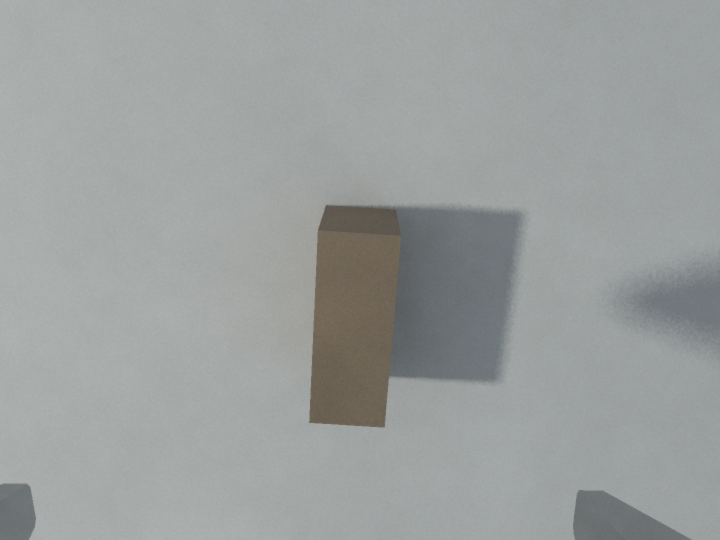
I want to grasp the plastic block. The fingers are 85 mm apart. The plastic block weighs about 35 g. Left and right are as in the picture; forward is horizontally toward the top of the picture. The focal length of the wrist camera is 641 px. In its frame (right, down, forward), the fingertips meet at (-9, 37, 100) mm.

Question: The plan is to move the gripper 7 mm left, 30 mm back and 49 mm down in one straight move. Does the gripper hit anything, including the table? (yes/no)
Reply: no

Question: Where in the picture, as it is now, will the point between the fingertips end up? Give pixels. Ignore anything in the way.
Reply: (298, 481)

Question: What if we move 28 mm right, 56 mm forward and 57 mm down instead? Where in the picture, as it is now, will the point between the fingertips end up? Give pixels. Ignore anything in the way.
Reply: (451, 112)

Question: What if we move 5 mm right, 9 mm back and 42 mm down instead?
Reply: (345, 418)

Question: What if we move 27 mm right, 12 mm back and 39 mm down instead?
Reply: (443, 439)

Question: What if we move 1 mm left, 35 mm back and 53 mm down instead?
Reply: (323, 484)
